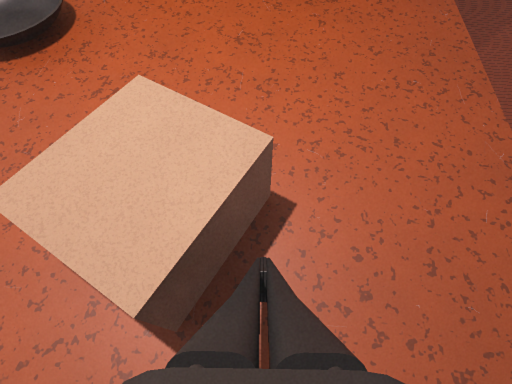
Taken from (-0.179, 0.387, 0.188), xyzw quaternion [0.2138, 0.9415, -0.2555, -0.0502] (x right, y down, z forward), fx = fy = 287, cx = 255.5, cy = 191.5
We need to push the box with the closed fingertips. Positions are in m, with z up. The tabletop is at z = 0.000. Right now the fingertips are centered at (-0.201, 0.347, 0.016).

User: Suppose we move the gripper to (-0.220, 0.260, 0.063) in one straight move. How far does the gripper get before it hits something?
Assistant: About 0.034 m
